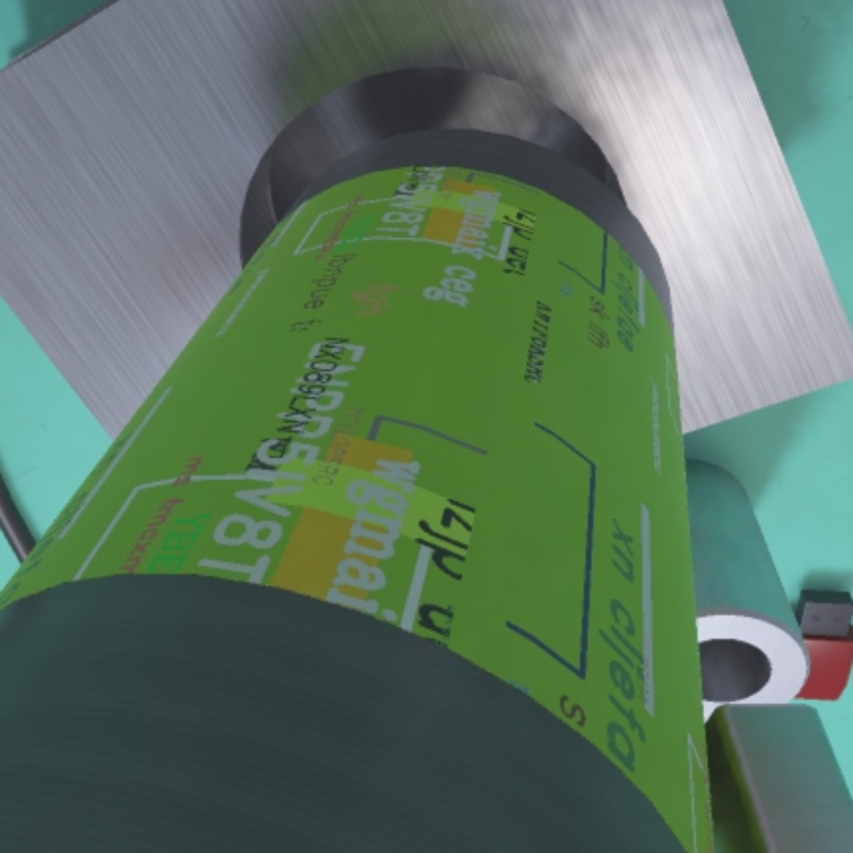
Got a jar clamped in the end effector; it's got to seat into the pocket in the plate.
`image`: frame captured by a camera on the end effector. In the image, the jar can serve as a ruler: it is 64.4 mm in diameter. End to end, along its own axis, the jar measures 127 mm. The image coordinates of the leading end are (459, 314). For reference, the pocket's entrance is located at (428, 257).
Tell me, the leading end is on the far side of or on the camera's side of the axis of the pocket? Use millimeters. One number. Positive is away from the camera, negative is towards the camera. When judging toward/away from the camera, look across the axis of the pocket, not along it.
4
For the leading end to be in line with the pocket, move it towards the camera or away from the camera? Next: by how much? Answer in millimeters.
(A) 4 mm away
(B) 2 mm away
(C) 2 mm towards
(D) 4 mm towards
D
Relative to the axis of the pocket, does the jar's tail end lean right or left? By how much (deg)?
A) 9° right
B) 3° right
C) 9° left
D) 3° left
C
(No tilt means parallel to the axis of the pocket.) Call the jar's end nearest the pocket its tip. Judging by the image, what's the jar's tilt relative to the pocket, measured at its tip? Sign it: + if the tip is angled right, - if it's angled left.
9°
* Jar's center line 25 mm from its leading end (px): (432, 403)
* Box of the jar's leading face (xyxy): [282, 137, 658, 464]
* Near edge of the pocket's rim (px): (433, 67)
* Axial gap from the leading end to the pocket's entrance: 12 mm
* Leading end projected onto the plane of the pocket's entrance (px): (459, 277)
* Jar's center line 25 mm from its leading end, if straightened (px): (458, 406)
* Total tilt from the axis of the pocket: 9°
